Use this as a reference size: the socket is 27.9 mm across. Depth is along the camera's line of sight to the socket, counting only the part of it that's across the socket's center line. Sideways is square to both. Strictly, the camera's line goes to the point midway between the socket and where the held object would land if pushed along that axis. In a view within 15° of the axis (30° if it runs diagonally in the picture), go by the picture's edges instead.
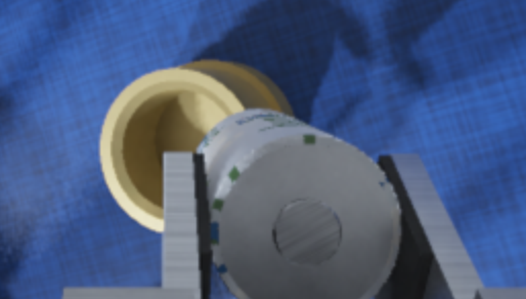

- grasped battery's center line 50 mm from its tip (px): x=306, y=231
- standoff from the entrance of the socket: 12.4 mm
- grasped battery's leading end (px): x=257, y=174

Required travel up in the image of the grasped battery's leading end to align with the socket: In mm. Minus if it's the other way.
+10.6
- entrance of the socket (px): x=175, y=151
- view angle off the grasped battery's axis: 11°

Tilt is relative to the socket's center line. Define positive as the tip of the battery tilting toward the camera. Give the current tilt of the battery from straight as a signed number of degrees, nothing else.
-20
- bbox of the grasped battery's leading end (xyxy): [192, 109, 322, 238]
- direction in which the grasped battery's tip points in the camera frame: [-0.03, -0.06, 1.00]
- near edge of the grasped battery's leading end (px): x=317, y=146
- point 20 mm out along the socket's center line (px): x=140, y=162

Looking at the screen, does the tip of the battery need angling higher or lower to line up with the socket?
Lower

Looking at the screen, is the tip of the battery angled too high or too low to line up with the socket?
Too high
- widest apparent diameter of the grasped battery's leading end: 131 px
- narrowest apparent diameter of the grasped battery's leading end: 128 px

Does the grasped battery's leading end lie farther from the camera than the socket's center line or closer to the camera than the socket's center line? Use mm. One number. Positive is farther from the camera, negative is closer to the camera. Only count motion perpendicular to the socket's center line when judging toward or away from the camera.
-19.3

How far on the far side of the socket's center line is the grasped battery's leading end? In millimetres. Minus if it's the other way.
-19.3
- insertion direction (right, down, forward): [0.34, -0.04, 0.94]
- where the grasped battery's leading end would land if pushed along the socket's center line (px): x=272, y=166
